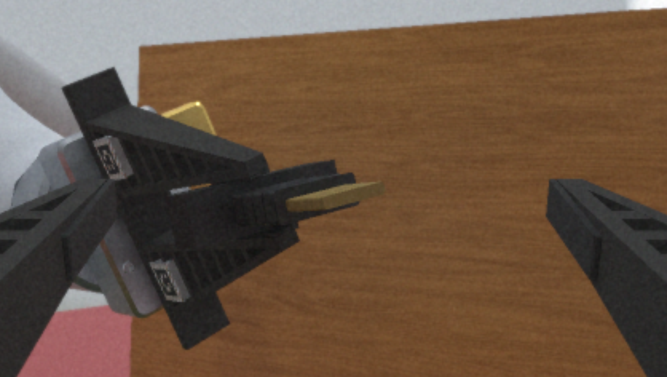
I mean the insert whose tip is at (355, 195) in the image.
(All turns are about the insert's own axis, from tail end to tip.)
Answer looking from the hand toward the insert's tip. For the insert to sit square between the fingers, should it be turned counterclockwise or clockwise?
Clockwise

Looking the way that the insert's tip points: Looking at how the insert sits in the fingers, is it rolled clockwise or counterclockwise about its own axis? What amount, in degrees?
Counterclockwise, 13°

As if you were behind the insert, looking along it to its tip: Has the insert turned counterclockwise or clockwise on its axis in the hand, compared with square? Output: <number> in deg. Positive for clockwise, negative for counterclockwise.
-13

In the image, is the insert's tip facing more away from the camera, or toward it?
Toward

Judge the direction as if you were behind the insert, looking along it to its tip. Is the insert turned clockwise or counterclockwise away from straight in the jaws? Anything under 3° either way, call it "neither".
Counterclockwise
